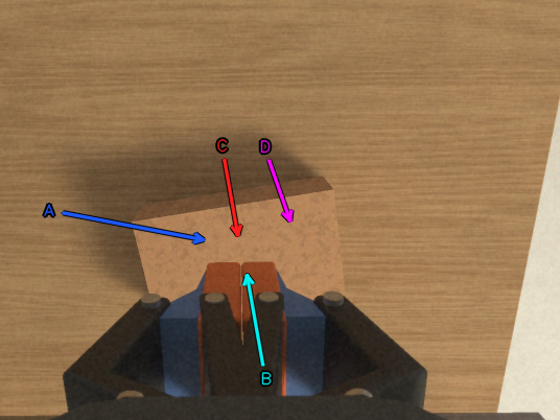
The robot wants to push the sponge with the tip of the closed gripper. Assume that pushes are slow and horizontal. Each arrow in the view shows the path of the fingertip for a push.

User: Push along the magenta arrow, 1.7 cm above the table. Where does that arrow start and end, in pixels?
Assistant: From (269, 160) to (289, 220)

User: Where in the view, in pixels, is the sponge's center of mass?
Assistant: (241, 255)

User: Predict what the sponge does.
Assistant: It slides, and turns clockwise by about 20° (seen from above).
